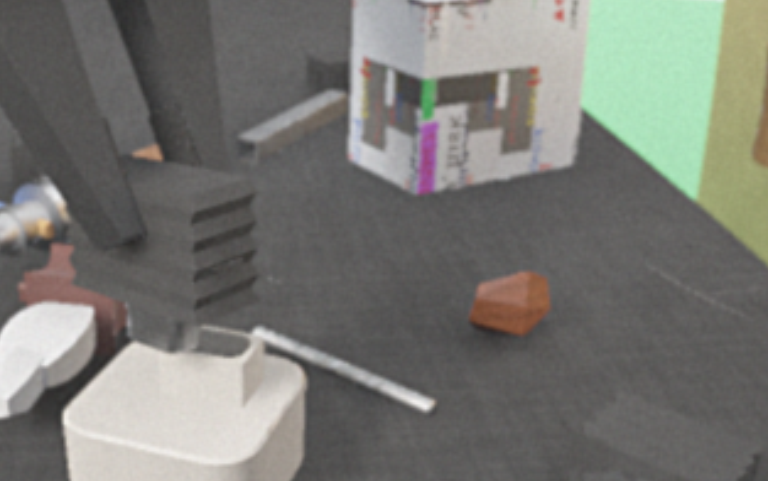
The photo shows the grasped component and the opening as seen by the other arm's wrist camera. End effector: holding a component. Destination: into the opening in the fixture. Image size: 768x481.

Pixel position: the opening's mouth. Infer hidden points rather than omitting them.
[211, 342]

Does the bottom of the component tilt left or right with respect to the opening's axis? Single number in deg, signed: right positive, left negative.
1

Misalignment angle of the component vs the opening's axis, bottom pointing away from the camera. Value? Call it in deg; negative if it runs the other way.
-5

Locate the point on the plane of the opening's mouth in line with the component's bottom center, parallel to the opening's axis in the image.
[164, 355]

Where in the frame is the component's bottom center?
[164, 341]

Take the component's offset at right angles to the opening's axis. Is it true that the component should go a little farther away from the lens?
Yes

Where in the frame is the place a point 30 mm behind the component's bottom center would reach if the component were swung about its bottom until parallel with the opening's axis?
[158, 205]

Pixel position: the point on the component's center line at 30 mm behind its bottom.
[156, 200]

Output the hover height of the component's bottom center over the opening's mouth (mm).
3.5 mm

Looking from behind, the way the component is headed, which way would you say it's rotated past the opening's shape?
Clockwise.

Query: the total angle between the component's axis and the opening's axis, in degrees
6°
